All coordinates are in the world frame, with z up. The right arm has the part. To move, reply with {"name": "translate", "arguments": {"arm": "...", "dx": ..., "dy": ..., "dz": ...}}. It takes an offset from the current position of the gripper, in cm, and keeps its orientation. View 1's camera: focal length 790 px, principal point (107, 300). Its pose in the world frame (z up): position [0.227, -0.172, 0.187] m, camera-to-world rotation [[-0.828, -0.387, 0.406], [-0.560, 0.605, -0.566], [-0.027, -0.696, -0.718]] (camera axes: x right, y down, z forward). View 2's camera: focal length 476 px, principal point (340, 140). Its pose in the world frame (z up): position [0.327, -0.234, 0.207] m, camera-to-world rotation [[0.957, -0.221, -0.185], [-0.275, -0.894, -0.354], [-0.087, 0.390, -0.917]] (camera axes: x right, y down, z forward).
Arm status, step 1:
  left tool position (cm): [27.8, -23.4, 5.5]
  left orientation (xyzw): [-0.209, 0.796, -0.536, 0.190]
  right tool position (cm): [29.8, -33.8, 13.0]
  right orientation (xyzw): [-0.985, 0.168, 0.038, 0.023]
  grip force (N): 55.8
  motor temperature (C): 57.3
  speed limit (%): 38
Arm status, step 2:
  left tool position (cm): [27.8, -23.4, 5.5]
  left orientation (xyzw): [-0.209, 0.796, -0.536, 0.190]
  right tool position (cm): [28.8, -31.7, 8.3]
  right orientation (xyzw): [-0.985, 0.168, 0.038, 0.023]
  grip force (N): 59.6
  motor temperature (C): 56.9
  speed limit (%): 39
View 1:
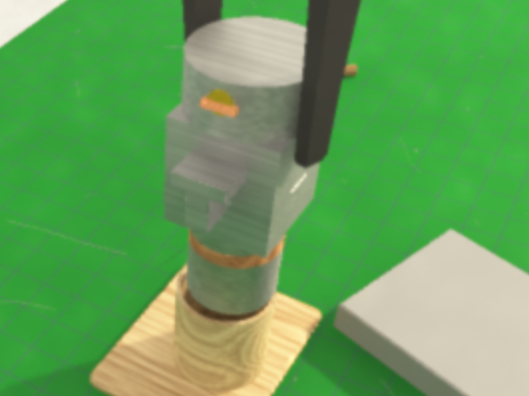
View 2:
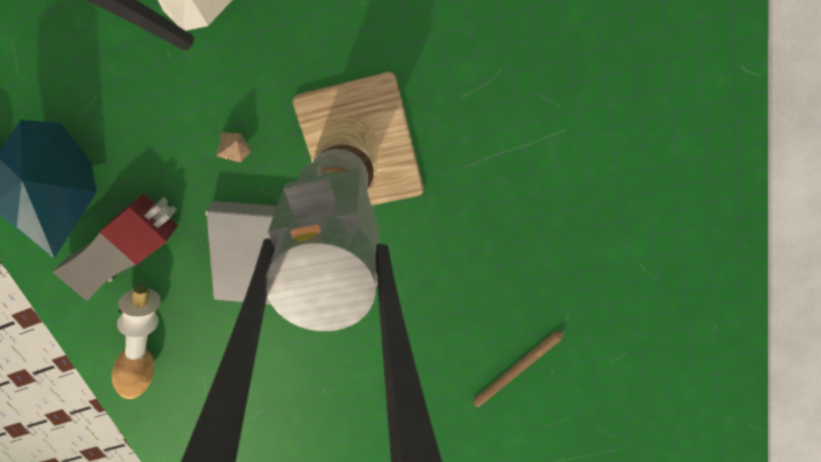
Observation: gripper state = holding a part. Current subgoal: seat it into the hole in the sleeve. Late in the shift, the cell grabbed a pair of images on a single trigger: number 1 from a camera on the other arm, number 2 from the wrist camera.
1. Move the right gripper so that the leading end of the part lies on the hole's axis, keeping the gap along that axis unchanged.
{"name": "translate", "arguments": {"arm": "right", "dx": 0.2, "dy": -0.1, "dz": 0.0}}
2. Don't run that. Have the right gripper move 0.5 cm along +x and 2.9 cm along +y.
{"name": "translate", "arguments": {"arm": "right", "dx": 0.5, "dy": 2.9, "dz": 0.0}}
